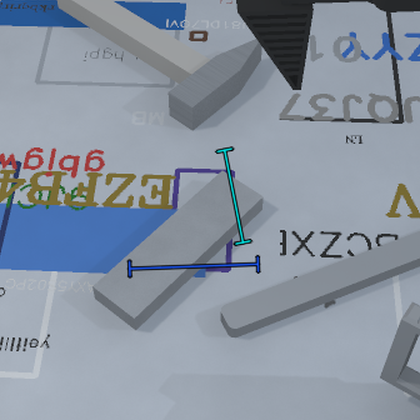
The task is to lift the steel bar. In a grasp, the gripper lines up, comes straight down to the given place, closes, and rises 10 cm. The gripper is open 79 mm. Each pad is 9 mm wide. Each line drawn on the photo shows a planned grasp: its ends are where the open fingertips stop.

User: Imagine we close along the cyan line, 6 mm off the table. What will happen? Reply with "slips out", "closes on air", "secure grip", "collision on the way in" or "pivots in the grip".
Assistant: slips out
